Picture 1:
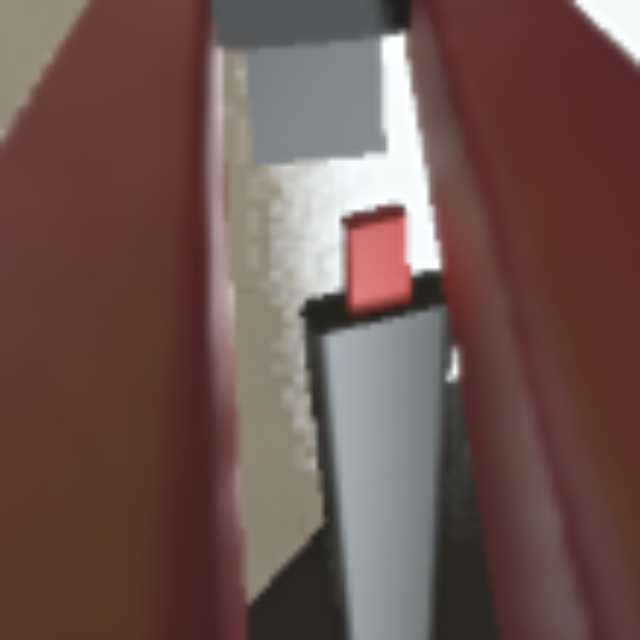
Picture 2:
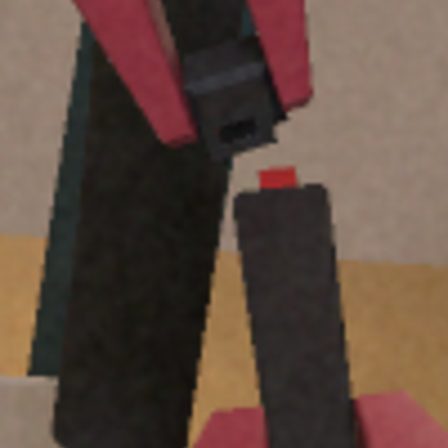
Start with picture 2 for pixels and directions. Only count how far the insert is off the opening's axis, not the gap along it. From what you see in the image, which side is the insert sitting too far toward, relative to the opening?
The right
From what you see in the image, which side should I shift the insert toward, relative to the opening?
The left
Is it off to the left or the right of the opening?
right
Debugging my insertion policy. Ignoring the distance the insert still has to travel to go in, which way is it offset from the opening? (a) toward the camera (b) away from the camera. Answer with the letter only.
b
